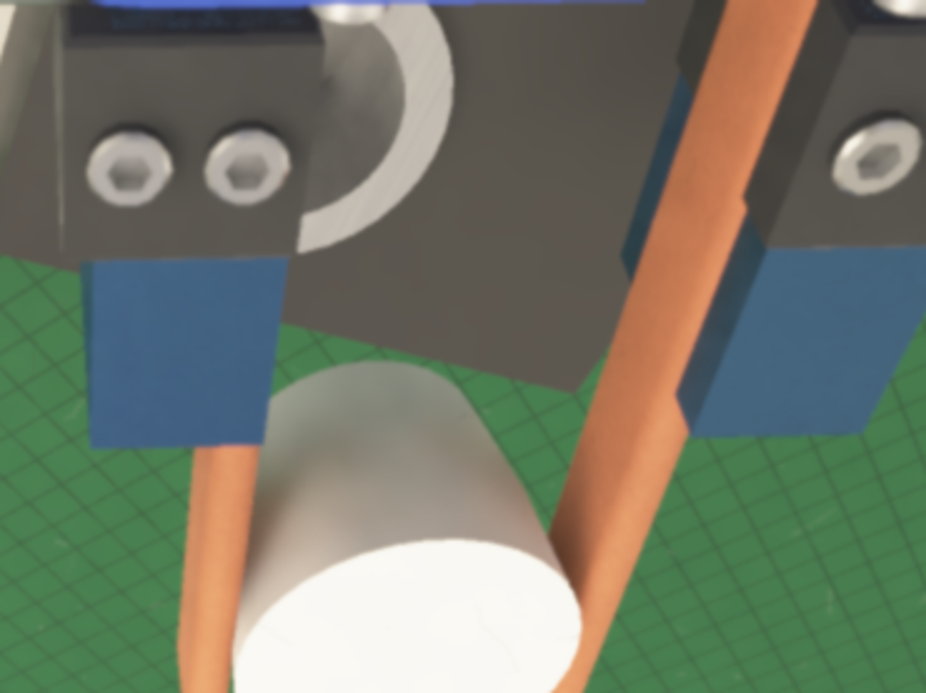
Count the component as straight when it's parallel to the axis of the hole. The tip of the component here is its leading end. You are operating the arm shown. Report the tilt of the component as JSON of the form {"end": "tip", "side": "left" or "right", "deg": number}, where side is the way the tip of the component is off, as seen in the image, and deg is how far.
{"end": "tip", "side": "left", "deg": 2}
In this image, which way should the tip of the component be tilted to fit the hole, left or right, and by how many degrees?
Right, 2 degrees
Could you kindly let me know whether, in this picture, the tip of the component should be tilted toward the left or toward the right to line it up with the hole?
The tip should be tilted toward the right.
